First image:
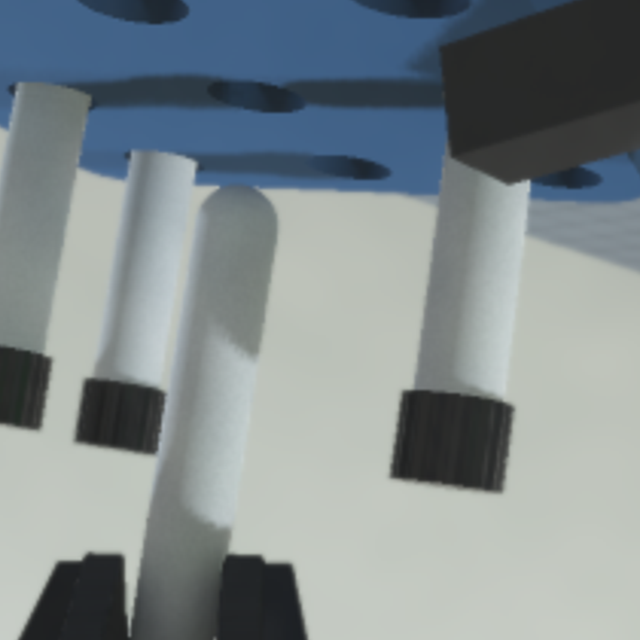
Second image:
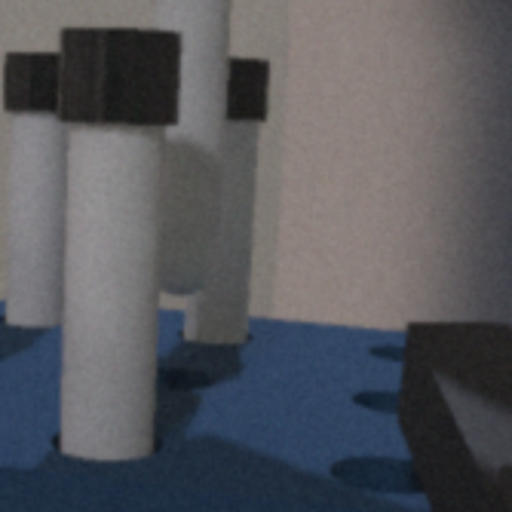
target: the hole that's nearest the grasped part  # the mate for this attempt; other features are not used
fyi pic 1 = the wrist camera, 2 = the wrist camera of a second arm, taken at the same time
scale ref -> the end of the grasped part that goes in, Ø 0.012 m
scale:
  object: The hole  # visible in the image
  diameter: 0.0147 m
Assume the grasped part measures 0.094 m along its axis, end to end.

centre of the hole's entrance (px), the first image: (256, 97)
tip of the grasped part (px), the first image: (243, 186)
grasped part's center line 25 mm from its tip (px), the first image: (215, 358)
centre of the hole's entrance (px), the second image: (171, 378)
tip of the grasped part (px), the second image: (178, 294)
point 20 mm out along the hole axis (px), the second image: (177, 254)
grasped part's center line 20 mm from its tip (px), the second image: (184, 167)
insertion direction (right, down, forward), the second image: [-0.04, 0.96, 0.27]
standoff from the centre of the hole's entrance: 13.8 mm
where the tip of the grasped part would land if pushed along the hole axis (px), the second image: (174, 379)
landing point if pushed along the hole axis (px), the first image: (258, 95)
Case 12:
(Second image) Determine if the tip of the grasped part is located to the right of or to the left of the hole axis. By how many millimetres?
0.5 mm right
